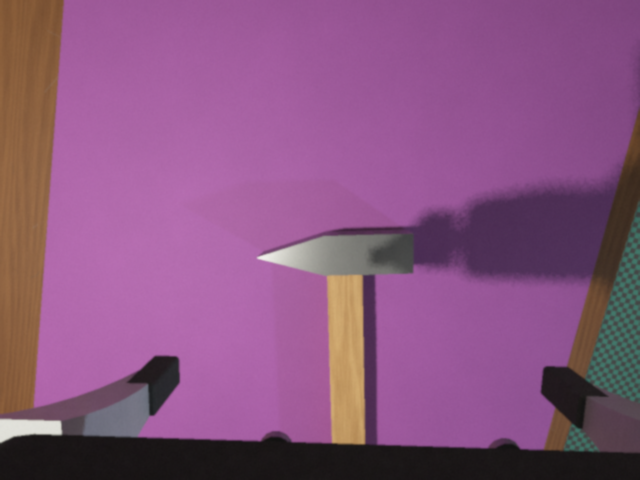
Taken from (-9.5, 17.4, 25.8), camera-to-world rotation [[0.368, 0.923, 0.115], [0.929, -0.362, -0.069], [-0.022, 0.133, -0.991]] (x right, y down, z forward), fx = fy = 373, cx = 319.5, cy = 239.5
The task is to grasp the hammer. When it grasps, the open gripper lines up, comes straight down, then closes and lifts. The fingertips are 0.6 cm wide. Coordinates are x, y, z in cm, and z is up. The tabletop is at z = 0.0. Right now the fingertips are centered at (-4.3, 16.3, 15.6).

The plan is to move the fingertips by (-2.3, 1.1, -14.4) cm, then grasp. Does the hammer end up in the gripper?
No

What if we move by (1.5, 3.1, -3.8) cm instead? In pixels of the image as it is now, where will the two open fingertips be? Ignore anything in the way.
(306, 331) and (575, 338)

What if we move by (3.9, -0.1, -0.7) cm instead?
(235, 468) and (562, 478)

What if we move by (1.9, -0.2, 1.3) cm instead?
(184, 460) and (583, 473)

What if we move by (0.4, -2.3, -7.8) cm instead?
(203, 318) and (411, 323)

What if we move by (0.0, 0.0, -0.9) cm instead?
(191, 356) and (524, 365)

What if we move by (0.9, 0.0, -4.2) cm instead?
(229, 338) and (487, 345)

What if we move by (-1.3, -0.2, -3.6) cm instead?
(199, 297) and (473, 304)

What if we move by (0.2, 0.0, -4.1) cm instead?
(223, 326) and (483, 332)
